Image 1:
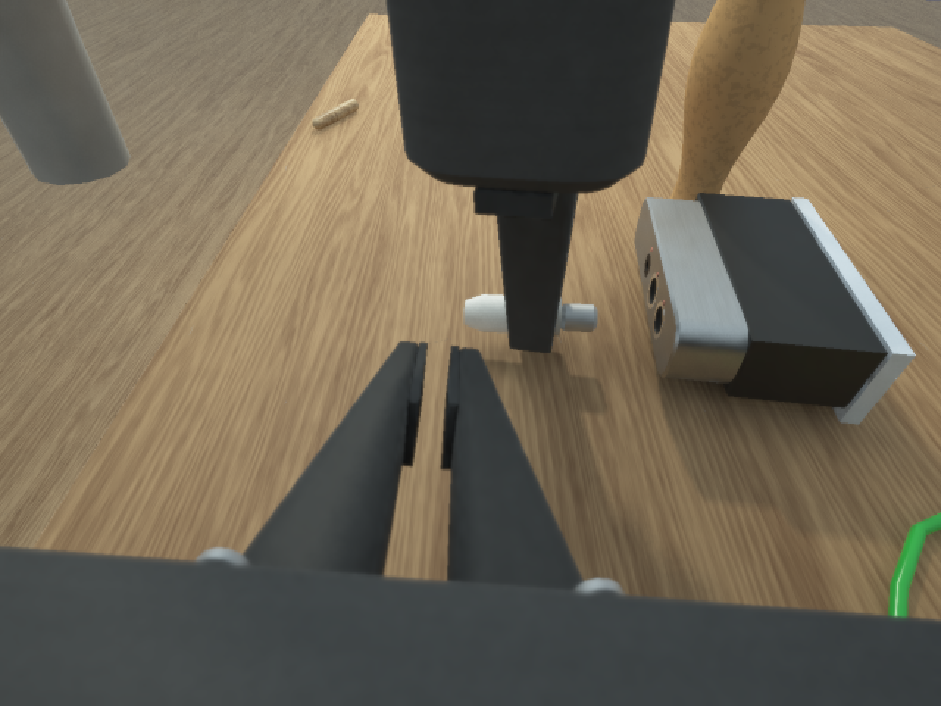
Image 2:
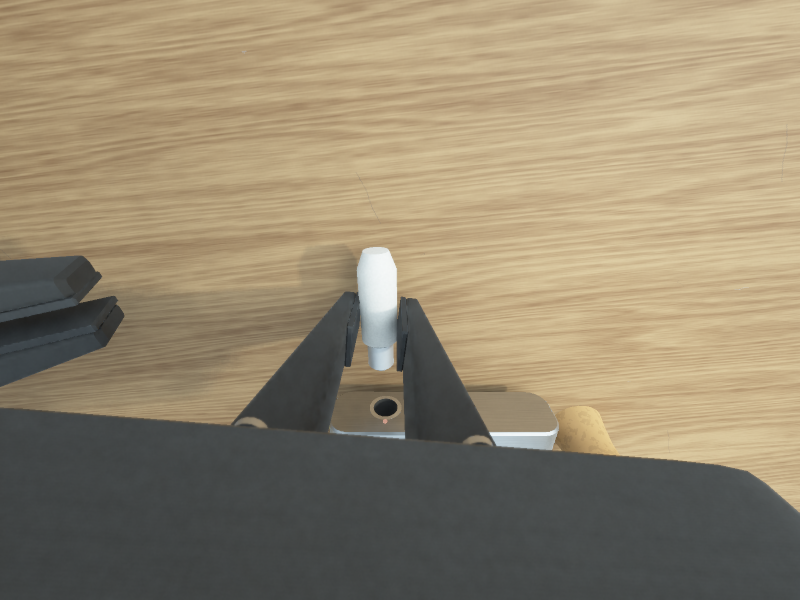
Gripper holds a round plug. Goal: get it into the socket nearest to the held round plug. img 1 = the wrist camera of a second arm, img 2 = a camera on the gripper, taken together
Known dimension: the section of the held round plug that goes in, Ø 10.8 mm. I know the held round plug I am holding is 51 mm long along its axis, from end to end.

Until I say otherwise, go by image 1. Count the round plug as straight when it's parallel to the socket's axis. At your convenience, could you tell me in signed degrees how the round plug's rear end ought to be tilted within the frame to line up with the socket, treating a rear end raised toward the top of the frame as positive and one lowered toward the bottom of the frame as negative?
+2.6°
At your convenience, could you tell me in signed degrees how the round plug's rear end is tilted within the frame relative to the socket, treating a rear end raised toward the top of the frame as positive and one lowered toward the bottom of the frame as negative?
-2.6°
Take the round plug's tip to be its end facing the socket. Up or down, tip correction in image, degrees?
Down 2.6°
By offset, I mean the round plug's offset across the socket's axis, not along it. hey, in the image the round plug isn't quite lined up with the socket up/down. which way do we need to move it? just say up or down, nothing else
up
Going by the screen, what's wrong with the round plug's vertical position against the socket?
It's low
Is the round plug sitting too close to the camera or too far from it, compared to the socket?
Too close
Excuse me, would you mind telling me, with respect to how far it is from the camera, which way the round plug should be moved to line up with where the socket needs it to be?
Farther from the camera
